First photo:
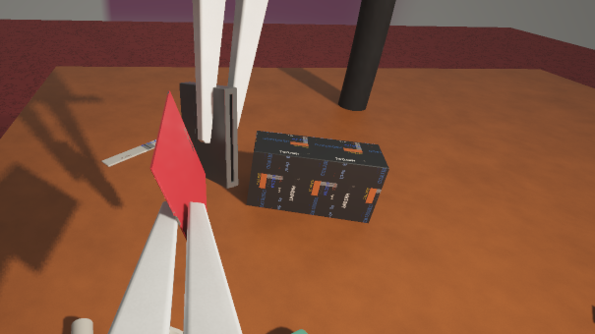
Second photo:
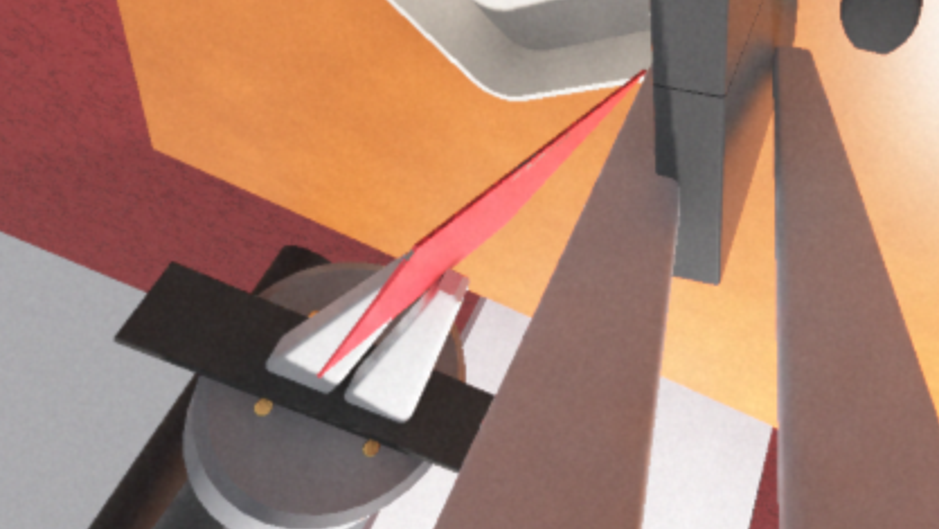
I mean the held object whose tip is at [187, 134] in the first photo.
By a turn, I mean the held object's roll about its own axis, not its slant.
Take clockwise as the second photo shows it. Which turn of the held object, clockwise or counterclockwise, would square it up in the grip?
counterclockwise
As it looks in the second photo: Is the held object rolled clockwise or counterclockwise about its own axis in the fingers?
clockwise
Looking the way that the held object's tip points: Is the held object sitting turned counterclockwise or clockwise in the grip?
counterclockwise
